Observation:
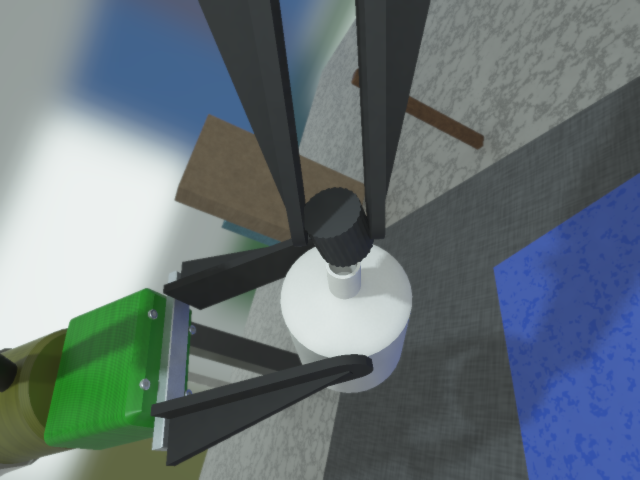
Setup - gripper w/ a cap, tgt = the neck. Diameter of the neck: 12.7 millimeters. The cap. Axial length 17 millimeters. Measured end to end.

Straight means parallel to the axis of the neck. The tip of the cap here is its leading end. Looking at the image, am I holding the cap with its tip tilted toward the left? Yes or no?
No
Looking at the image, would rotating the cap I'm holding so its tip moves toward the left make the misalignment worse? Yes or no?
No
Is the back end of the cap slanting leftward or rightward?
It slants leftward.
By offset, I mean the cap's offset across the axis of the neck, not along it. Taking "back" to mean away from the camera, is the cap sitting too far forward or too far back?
too far forward
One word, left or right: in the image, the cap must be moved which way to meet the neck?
left
